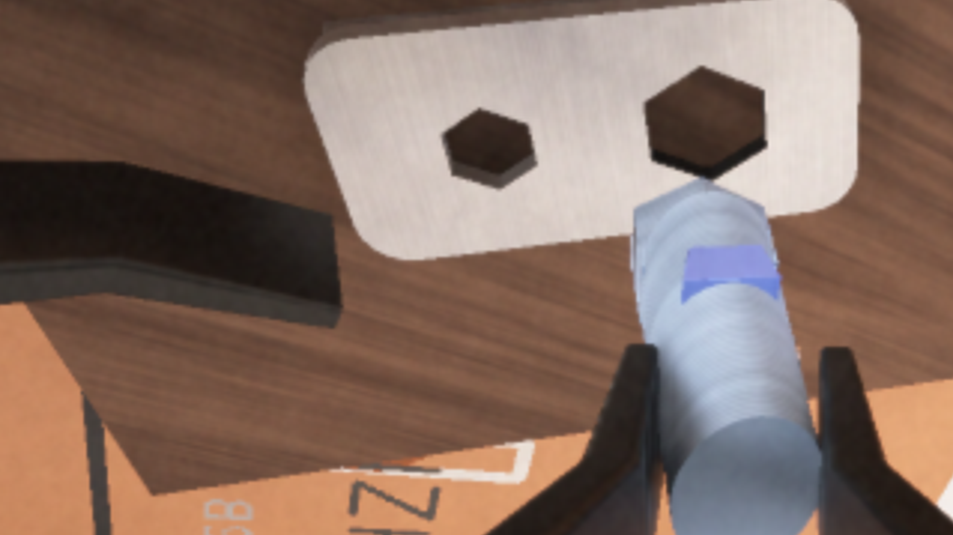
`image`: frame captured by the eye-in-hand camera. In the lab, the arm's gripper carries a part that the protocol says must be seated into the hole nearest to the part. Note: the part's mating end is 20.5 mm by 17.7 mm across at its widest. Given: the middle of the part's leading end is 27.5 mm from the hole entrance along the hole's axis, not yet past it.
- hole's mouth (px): (706, 126)
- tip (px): (696, 231)
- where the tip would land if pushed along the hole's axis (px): (674, 118)
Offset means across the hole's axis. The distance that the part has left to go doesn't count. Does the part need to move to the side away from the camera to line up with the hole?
Yes
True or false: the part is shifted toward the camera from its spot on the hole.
True
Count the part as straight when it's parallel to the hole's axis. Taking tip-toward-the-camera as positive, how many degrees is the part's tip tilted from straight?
4 degrees
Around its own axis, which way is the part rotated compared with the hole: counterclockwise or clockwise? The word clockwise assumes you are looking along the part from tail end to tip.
clockwise
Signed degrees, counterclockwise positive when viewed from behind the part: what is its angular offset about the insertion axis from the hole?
-8
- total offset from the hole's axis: 5.1 mm
